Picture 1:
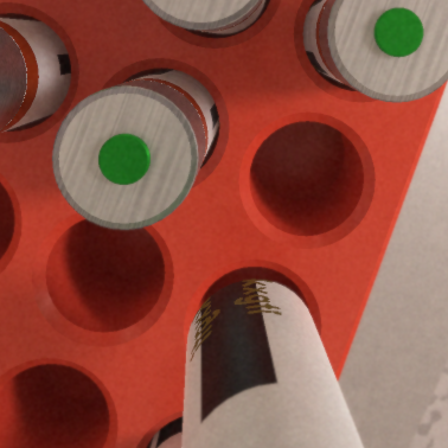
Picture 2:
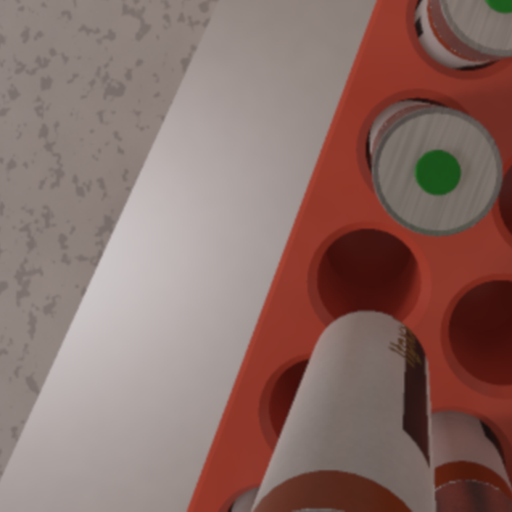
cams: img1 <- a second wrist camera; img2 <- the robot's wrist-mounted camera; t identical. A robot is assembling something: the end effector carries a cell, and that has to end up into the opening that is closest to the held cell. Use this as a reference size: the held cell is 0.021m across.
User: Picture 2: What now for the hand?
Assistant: Tilt the cell's back end 4° to the right, pivoting on its tip. Shift the cell 7.8 mm nearer to the camera. Then push it straight in.
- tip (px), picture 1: [252, 342]
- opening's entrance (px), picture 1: [253, 328]
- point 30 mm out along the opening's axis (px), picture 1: [252, 407]
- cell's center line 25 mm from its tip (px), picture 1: [265, 426]
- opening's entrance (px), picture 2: [368, 283]
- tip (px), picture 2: [369, 368]
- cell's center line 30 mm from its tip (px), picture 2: [353, 465]
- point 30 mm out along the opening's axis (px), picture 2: [369, 335]
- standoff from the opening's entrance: 25.0 mm
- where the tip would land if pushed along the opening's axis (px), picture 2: [369, 319]
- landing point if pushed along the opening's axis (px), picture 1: [252, 288]
